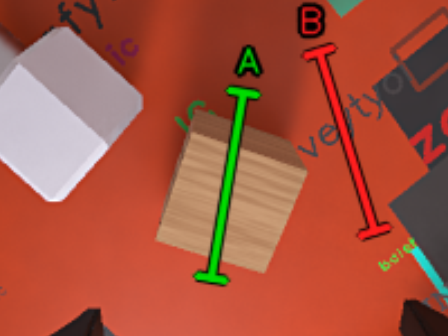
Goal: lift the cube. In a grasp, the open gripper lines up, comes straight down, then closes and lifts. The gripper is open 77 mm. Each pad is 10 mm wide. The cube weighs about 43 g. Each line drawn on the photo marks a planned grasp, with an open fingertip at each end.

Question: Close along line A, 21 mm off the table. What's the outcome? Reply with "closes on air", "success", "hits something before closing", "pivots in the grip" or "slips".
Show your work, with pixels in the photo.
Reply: Open fingertips: (211, 278) and (243, 92)
Way in: clear.
The fingers overlap it by 20 mm from their tips.
Width at the pads: 43 mm
Once gripped, the pads press on it about 10° from head-on.
Weight: about 43 g
Center of mass: (228, 186), 1 mm horizontally from the middle of where it's gripped
The pads can hold that.
Answer: success
